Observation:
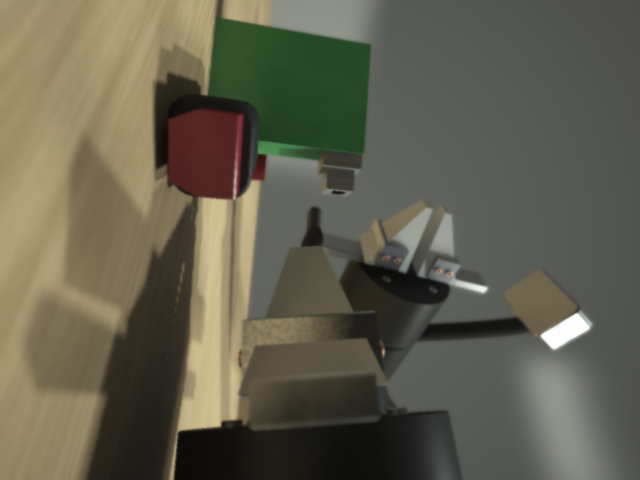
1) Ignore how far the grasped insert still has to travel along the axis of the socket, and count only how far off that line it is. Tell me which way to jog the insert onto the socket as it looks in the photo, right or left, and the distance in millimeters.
Right, 8.1 millimeters

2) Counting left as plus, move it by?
-8.1 mm

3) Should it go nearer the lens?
No

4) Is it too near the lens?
Yes

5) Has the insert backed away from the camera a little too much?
No

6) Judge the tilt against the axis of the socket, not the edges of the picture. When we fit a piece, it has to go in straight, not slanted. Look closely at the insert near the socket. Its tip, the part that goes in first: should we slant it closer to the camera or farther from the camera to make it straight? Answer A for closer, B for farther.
A

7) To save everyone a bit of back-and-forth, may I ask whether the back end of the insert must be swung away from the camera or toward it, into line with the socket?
Away

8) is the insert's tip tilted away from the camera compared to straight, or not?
yes
